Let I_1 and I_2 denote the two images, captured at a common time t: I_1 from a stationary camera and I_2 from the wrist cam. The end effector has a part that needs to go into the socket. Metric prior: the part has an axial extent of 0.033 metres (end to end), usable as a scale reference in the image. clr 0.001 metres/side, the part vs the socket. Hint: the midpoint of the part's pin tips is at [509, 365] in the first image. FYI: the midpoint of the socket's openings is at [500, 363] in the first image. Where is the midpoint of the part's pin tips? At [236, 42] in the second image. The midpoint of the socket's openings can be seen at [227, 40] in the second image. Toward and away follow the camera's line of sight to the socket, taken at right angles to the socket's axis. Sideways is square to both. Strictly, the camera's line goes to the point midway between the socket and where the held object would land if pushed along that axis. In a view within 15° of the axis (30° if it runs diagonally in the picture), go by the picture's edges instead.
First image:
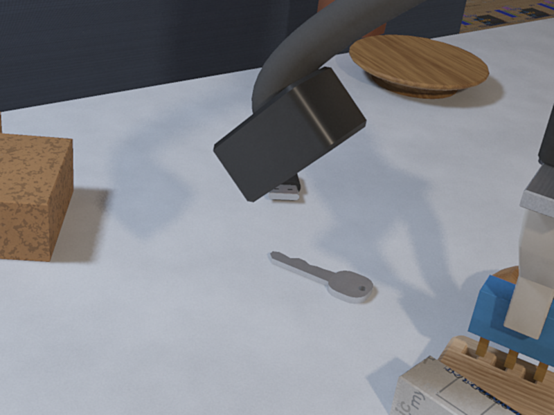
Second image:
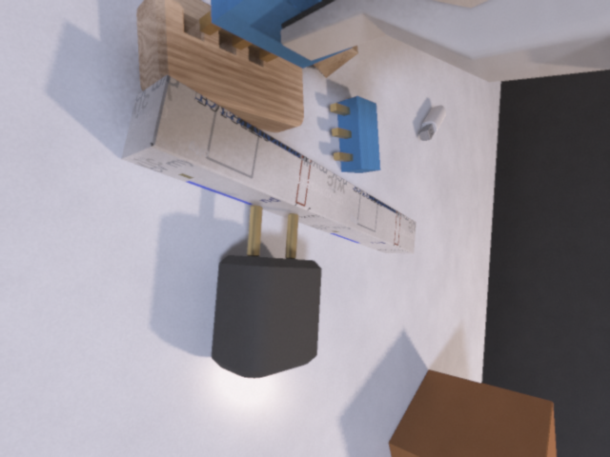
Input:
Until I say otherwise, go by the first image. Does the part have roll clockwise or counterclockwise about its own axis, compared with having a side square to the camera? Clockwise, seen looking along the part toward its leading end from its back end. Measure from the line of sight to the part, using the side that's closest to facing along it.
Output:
clockwise

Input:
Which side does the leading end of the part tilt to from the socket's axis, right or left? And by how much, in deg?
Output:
left, 1°

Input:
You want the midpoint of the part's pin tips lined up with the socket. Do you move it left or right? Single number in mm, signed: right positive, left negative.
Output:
-3.5

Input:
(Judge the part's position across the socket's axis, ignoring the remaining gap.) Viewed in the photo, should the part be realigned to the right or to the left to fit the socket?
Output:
Left

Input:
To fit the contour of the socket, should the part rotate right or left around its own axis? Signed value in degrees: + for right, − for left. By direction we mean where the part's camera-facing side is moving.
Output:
0
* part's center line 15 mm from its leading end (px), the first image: [519, 336]
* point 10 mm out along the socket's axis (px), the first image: [506, 344]
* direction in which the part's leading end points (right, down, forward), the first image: [-0.11, 0.85, 0.52]
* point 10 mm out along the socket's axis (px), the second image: [247, 27]
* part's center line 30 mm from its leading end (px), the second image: [306, 1]
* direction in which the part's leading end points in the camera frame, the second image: [-0.76, 0.00, 0.65]
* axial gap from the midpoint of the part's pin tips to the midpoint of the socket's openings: 0.4 mm
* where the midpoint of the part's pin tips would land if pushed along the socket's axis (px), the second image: [235, 43]
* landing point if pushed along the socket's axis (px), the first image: [509, 366]

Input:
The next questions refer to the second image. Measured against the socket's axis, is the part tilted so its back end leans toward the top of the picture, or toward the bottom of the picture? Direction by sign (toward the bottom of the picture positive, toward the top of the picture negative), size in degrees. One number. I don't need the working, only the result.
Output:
1

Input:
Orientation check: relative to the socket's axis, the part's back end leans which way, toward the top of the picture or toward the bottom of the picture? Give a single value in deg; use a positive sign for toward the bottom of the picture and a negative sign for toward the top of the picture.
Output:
1
